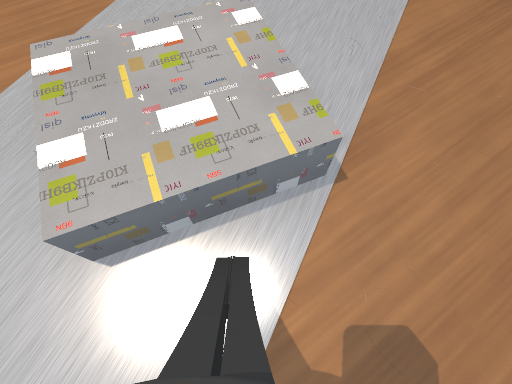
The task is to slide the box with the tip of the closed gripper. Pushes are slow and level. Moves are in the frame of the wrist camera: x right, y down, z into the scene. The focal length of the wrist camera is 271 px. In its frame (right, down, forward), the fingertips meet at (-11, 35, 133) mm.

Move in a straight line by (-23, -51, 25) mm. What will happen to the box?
It slides along with almost no turn.
